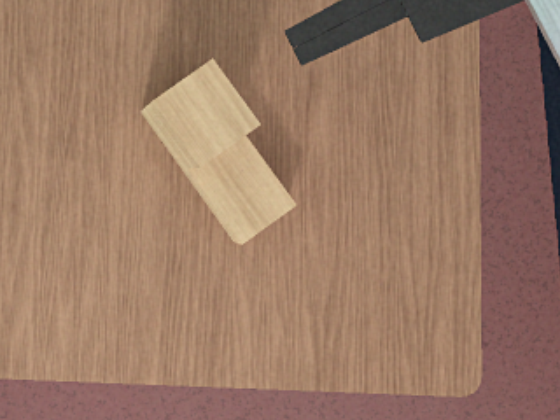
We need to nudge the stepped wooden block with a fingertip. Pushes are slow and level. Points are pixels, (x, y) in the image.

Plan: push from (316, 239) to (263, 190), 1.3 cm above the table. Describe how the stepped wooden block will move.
It slides along with almost no turn.
